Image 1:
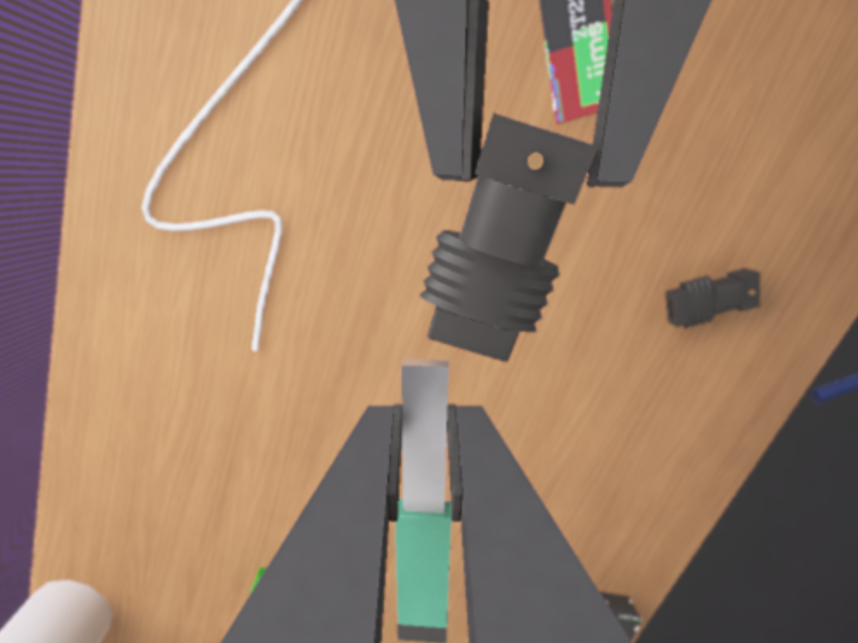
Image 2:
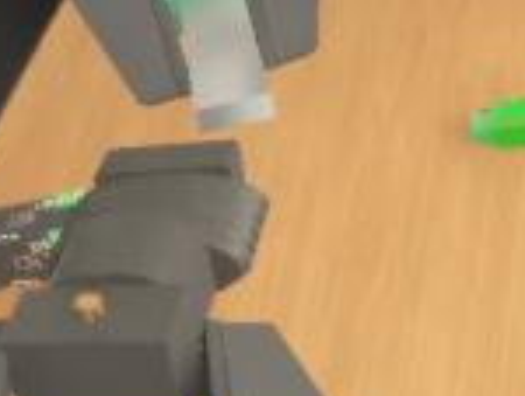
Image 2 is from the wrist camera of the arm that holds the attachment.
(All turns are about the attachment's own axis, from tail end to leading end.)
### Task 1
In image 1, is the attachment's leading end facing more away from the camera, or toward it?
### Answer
Away
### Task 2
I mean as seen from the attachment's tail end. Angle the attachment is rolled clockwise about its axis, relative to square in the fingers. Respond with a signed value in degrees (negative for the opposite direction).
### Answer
-13.2
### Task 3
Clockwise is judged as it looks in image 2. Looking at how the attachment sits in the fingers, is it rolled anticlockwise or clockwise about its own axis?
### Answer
Anticlockwise
